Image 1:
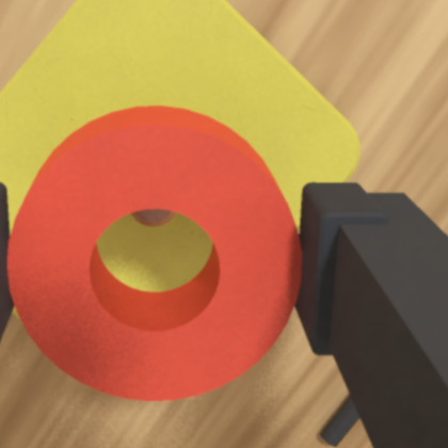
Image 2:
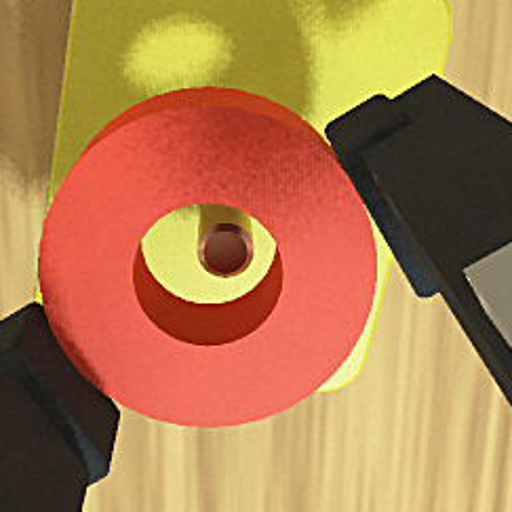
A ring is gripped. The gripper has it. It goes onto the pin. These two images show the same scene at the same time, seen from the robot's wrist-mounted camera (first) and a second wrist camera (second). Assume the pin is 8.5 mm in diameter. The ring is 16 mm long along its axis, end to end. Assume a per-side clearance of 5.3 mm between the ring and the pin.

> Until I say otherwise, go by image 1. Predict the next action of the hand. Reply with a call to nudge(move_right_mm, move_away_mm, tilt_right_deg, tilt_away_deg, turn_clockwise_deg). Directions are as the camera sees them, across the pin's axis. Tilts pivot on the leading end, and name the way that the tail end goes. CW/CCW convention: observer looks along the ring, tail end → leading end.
nudge(-0.3, -4.2, 0, 0, 0)
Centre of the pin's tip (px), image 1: x=153, y=204
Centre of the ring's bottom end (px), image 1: x=154, y=237
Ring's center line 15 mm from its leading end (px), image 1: x=154, y=269
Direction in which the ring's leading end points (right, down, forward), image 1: [-0.01, -0.37, 0.93]
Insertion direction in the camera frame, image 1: [-0.01, -0.36, 0.93]
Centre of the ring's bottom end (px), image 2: x=208, y=240
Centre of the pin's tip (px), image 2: x=225, y=252
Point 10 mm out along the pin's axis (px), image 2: x=226, y=274
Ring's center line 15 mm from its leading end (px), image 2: x=207, y=274
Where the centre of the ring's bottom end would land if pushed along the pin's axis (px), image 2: x=209, y=230
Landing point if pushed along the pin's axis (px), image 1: x=154, y=228
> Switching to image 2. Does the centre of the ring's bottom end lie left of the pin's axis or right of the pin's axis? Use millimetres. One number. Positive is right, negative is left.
-2.4
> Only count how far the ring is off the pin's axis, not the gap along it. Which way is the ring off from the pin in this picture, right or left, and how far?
Left, 2.4 mm
